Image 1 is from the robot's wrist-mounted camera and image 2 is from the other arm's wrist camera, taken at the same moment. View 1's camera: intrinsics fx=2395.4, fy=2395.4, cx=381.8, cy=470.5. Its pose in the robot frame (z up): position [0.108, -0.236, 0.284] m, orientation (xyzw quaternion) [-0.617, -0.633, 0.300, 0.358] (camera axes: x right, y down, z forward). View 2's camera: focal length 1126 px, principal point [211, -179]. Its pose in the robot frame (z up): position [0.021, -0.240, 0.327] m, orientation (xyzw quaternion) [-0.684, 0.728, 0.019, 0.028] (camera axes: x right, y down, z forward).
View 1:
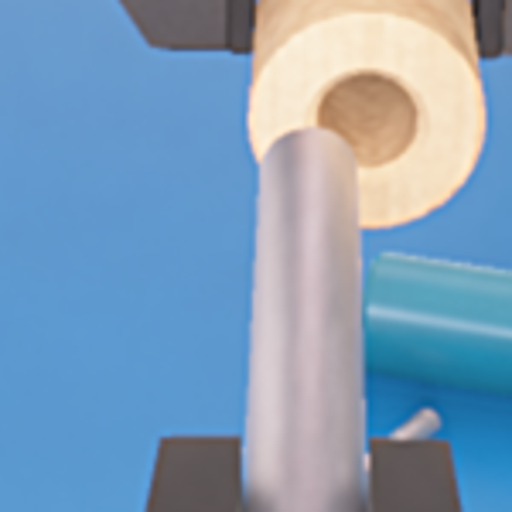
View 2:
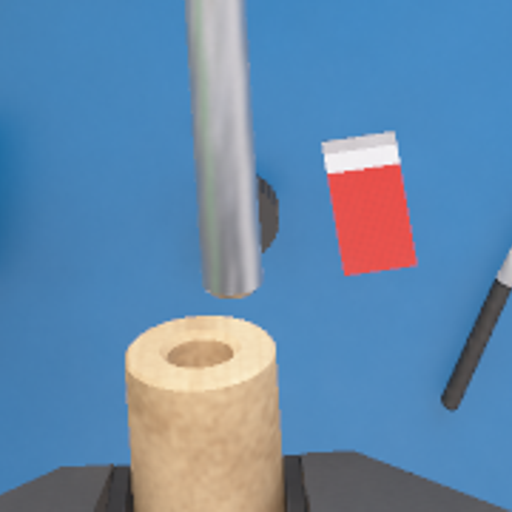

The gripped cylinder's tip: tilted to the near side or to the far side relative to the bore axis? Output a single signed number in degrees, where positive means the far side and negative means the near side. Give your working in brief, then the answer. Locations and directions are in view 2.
If it were straight, the gripped cylinder would be seen about 67° from end-on
It's seen about 67° from end-on
Its rear end leans 67 - 67 = 0°
Final answer: 0
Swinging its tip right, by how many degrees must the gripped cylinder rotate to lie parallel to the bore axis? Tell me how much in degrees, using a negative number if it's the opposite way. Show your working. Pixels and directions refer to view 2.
Tip at [232, 288]
20 mm back along its center line: [220, 86]
If it were straight, that would be at [220, 86]
The difference has a component of 0.2 px right
At about 10.19 px/mm, that's 0.2 / 10.19 = 0.0 mm
Its rear end leans asin(0.0 / 20) = 0° that way
Final answer: 0
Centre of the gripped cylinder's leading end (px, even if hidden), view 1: [309, 167]
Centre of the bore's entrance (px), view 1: [367, 126]
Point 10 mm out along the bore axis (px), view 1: [369, 198]
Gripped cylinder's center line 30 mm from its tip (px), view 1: [305, 428]
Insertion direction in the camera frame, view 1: [-0.02, -0.55, 0.84]
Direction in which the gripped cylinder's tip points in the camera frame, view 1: [-0.02, -0.55, 0.84]
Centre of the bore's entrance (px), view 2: [199, 348]
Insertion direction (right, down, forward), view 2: [0.06, 1.00, 0.01]
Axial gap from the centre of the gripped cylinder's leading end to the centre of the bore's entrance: 5.5 mm
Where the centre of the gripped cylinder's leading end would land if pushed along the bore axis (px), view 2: [236, 344]
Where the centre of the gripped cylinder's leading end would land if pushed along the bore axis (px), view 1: [310, 128]
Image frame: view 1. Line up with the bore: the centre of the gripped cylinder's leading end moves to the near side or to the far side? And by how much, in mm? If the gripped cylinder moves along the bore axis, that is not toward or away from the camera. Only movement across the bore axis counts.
Near side, 0.1 mm
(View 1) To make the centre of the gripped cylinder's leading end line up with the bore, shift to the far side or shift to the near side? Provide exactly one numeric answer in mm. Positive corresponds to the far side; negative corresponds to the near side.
-0.1
